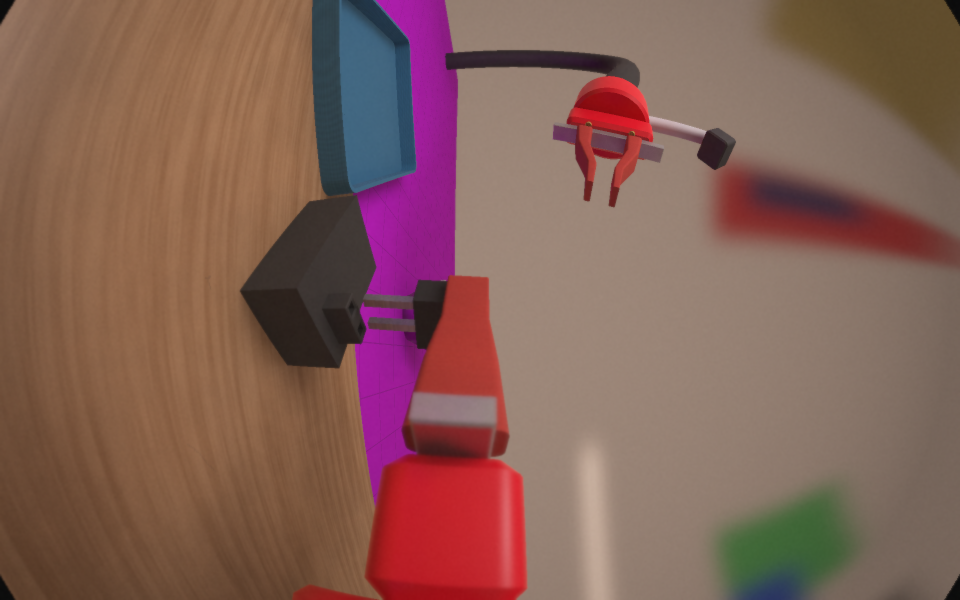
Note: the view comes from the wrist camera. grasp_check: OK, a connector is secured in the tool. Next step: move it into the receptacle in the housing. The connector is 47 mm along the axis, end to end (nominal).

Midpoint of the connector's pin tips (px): (367, 311)
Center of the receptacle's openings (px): (357, 319)
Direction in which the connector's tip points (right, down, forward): [-1.00, -0.05, -0.02]
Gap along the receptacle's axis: 0.0032 m
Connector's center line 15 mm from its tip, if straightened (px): (402, 311)
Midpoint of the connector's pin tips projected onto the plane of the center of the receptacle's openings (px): (359, 311)
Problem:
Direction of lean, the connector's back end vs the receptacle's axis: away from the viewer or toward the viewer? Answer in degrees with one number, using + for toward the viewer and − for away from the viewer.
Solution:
-4
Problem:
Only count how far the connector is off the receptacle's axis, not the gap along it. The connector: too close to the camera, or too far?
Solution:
Too far
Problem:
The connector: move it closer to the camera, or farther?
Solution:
Closer
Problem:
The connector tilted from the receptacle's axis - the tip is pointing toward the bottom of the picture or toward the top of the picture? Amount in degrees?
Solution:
4° up
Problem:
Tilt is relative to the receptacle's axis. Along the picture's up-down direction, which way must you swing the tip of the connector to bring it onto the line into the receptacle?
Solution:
Downward
